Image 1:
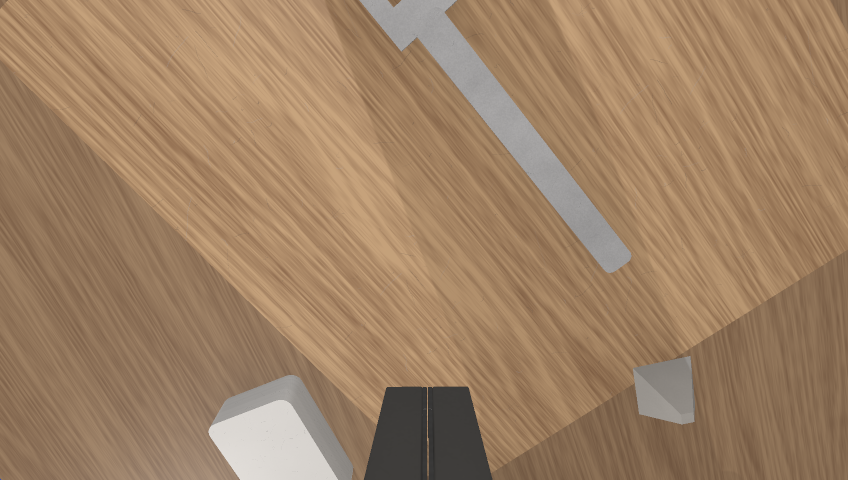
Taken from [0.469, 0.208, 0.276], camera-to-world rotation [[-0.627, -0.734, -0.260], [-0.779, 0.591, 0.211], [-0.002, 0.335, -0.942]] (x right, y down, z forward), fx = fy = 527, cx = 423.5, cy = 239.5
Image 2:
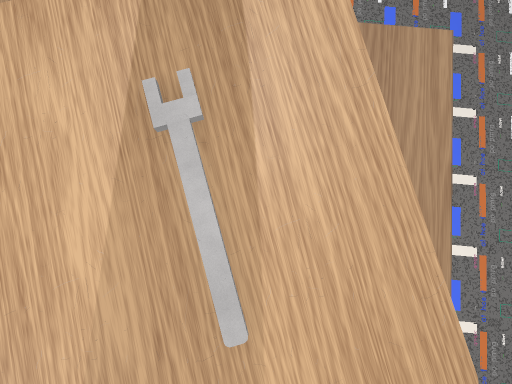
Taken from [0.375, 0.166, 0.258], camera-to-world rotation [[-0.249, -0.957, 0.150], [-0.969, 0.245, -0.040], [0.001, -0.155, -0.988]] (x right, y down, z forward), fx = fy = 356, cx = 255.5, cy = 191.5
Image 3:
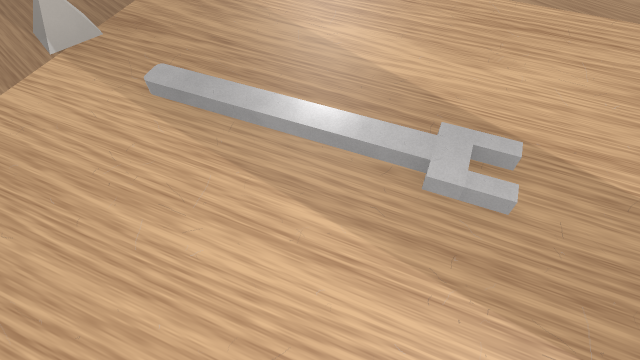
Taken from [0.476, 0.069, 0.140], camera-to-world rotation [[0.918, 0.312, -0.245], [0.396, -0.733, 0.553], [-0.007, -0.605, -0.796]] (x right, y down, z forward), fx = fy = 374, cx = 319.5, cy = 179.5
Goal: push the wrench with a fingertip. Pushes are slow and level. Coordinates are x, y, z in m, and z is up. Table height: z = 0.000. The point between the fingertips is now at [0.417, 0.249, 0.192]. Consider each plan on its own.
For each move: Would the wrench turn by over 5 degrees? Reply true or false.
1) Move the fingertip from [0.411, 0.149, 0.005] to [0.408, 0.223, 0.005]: true
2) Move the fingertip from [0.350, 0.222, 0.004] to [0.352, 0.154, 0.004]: true
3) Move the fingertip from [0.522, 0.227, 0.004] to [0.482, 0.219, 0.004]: false
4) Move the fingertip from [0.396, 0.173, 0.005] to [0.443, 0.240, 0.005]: true
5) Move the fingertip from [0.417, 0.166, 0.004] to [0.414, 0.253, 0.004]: true
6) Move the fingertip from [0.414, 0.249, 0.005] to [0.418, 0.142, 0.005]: true
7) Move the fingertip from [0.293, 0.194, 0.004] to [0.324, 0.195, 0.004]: false
